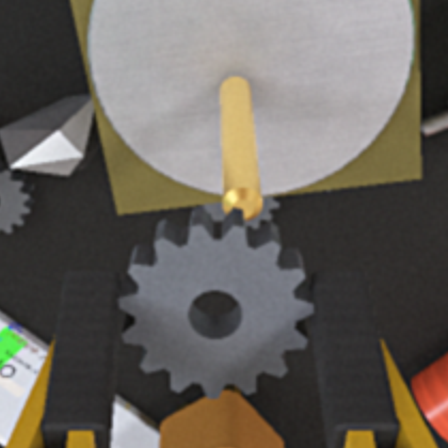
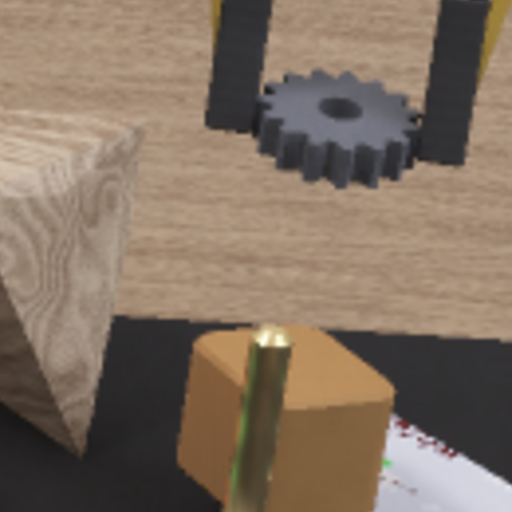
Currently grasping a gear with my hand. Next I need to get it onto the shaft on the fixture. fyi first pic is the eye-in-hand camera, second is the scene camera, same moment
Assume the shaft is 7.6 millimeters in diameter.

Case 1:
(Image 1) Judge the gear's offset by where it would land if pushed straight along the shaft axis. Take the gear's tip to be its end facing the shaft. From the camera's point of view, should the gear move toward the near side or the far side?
Toward the far side.

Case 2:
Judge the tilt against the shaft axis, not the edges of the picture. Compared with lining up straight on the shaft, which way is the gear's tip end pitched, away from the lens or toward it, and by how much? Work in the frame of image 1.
Away from the lens, 10°

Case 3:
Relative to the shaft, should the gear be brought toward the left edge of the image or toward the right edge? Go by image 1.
It should be brought toward the right edge.

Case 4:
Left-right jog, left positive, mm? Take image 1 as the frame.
-5 mm
